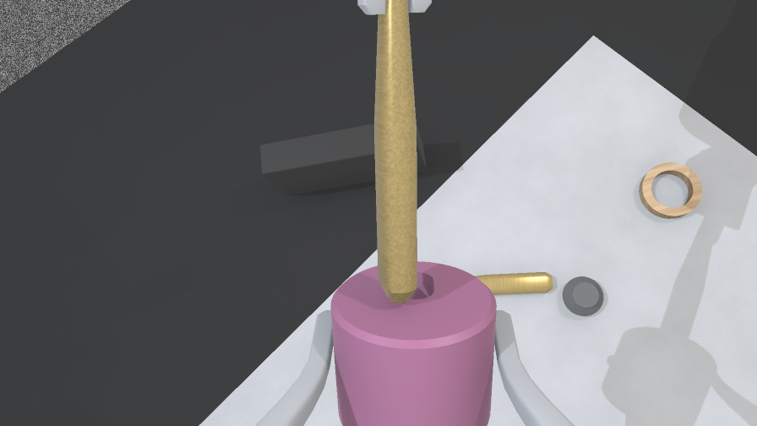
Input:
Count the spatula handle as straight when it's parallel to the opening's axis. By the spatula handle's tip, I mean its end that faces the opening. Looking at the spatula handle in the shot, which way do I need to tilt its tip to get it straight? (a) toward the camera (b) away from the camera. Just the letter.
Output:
b
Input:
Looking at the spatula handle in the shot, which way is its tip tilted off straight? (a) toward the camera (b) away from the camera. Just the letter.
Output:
a
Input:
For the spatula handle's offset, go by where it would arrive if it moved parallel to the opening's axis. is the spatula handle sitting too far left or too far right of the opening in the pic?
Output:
too far left
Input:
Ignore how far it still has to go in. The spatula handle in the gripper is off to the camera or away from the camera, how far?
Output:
To the camera, 9.8 mm.
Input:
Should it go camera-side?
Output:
No.
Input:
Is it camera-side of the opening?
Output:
Yes.
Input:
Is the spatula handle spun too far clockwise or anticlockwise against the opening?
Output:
anticlockwise
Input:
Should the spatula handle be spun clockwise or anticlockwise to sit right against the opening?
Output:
clockwise
